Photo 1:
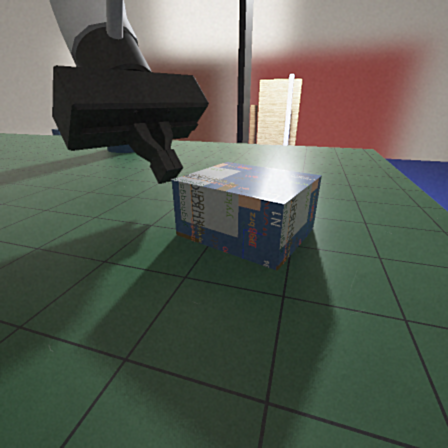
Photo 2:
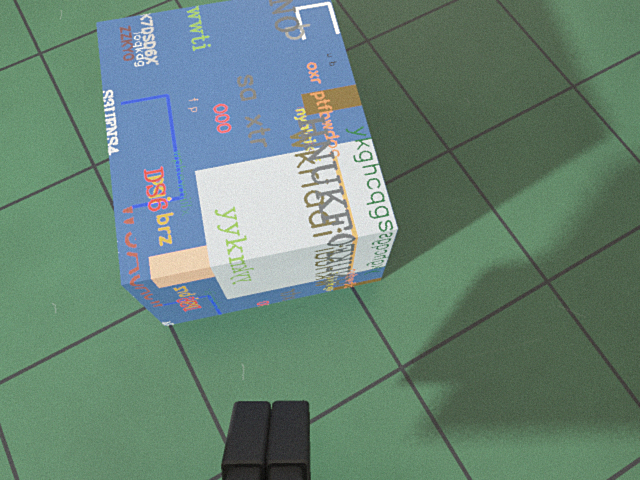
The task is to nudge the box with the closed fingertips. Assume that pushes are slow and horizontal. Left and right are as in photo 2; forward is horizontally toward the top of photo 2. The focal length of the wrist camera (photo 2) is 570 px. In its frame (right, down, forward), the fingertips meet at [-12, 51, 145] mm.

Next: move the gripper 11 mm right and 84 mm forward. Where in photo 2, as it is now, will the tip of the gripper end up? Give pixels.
[318, 153]

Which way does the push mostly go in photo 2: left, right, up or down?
up

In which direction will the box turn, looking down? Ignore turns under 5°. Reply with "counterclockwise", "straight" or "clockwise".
counterclockwise

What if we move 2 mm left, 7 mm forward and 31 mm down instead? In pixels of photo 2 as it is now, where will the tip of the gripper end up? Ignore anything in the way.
[276, 419]

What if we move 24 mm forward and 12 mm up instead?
[272, 336]

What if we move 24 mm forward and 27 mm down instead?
[281, 363]

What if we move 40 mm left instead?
[114, 441]
